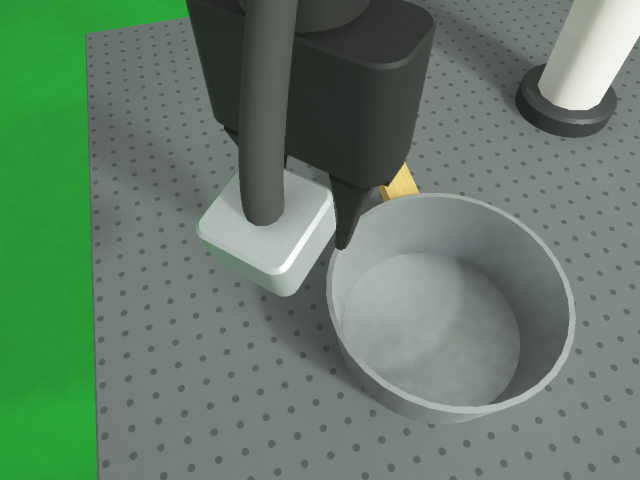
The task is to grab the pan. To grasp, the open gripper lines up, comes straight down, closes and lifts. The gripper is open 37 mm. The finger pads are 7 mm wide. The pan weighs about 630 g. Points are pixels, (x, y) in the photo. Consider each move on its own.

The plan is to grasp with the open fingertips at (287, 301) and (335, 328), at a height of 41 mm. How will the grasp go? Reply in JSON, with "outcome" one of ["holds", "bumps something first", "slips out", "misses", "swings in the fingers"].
{"outcome": "bumps something first"}

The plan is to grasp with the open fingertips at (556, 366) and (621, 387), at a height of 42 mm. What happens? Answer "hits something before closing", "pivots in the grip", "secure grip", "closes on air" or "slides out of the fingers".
hits something before closing

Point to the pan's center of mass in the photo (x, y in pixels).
(432, 308)
